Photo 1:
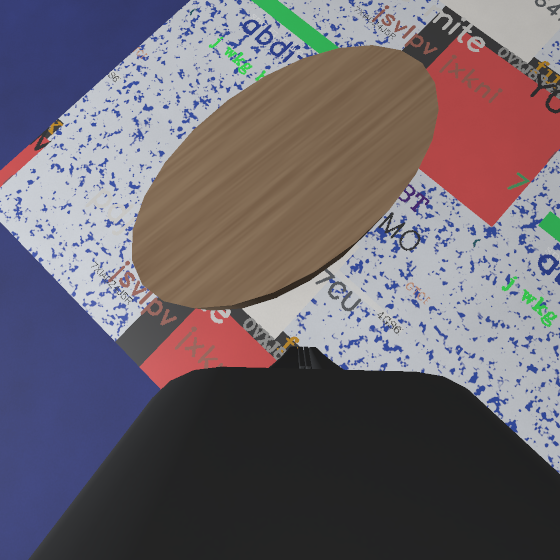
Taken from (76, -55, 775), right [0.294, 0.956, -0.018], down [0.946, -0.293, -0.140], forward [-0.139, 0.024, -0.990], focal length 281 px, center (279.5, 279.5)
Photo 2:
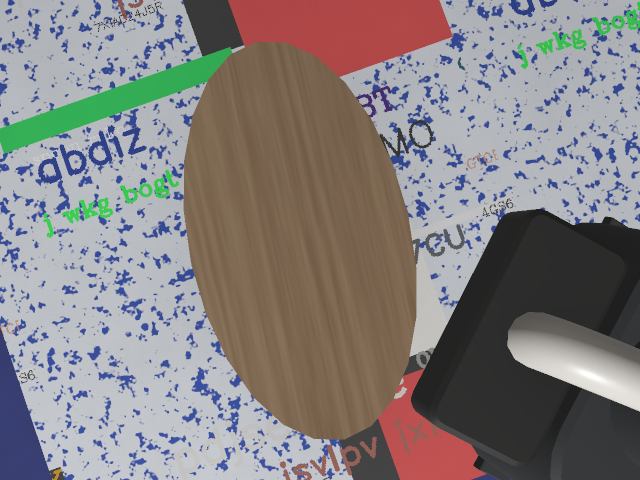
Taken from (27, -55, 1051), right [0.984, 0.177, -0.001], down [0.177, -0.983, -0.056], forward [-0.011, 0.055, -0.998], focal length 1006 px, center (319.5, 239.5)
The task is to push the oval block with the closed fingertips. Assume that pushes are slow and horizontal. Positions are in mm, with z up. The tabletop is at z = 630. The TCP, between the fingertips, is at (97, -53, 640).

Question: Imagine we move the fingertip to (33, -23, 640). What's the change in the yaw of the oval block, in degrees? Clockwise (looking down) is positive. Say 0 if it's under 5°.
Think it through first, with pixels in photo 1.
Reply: The push goes from (302, 361) to (321, 215).
In photo 1, it goes mostly up.
The center of mass is at (288, 184). Projected to the push's height, it's at (288, 189).
The push's line passes right of the center of mass.
Pushing up, right of the center of mass, turns it counterclockwise.
Answer: -9

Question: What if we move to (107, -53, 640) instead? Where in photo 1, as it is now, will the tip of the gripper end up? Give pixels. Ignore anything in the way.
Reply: (308, 381)

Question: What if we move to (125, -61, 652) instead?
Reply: (307, 437)

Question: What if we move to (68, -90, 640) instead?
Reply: (210, 323)

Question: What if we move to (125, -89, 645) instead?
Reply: (244, 452)
